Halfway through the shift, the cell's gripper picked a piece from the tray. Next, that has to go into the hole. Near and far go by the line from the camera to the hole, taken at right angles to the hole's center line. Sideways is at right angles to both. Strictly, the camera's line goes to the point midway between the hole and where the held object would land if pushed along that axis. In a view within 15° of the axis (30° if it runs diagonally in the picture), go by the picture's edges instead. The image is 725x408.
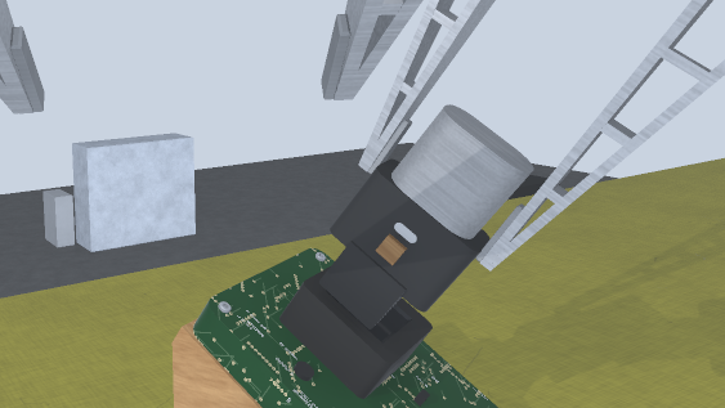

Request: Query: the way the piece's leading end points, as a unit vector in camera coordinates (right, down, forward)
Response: [-0.48, 0.76, 0.44]

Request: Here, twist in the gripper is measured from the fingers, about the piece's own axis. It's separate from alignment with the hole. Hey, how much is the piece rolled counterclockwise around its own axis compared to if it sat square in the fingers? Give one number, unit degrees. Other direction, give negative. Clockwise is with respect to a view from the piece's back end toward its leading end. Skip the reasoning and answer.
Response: +4

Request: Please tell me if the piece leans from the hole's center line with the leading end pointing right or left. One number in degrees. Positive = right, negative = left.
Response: -3

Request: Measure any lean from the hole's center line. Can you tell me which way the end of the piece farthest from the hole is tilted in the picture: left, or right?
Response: Right

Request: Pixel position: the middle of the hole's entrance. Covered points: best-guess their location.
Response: [369, 305]

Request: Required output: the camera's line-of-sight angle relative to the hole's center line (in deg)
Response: 60°

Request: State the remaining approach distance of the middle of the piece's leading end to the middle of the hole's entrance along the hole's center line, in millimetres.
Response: 2.6 mm

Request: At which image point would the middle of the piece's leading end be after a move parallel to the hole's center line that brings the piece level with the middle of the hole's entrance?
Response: [351, 301]

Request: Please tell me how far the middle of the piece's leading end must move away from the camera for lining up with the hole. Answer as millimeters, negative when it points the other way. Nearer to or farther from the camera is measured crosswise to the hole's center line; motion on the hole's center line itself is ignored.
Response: +4.9

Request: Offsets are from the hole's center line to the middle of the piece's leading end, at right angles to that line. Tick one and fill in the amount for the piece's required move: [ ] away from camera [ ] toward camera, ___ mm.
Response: Away from camera, 4.9 mm

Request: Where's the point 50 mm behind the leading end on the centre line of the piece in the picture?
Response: [452, 180]

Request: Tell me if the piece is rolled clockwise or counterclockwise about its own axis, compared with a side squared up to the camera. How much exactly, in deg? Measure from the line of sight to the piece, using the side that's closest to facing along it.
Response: clockwise, 4°

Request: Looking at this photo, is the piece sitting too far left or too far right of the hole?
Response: It's sitting too far left.

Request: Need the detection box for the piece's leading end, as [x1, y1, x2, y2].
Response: [319, 265, 390, 329]

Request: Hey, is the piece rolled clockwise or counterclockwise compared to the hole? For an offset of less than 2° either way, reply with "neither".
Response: counterclockwise
